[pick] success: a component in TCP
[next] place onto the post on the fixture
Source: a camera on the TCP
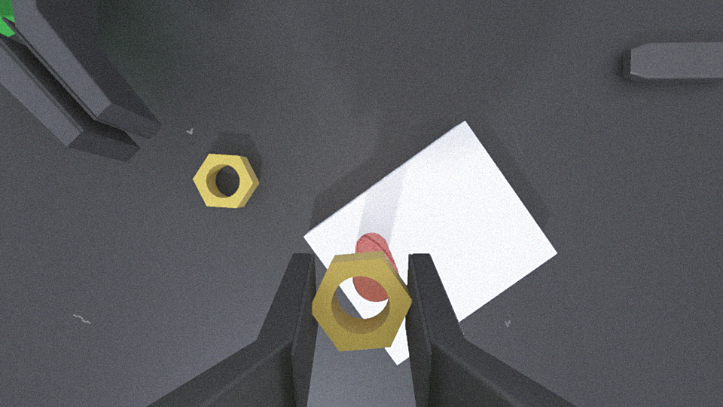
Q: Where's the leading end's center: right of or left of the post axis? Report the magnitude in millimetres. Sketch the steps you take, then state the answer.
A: Leading end at [362, 292], post at [376, 279]
Gap along the axis ≈ 4.6 mm
Pushed straight on, it lands at [362, 287]
Its miss has a component of 13.9 px left
Scale that way ≈ 4.04 px/mm
Offset = 13.9 / 4.04 = 3.4 mm
Answer: Left, 3.4 mm
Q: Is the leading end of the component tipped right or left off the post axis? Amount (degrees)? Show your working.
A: Leading end at [362, 292]
10 mm back along its center line: [360, 305]
If it were straight, that would be at [362, 305]
The difference has a component of 1.9 px left
At about 4.68 px/mm, that's 1.9 / 4.68 = 0.4 mm
Its tail end leans asin(0.4 / 10) = 2° that way, so its leading end points right
Answer: Right, 2°
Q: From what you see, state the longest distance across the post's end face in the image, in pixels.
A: 46 px
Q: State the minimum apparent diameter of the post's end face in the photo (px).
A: 46 px
